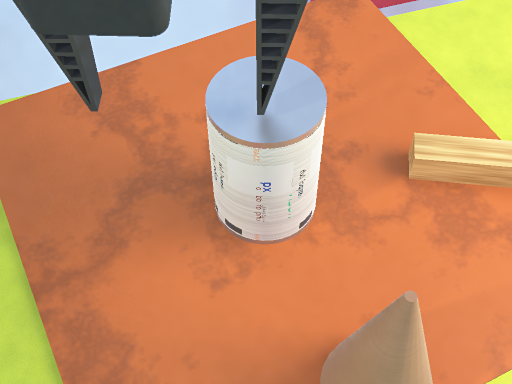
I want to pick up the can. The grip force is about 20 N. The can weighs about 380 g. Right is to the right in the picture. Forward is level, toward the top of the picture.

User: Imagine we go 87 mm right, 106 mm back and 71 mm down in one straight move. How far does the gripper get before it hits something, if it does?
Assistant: About 16 mm
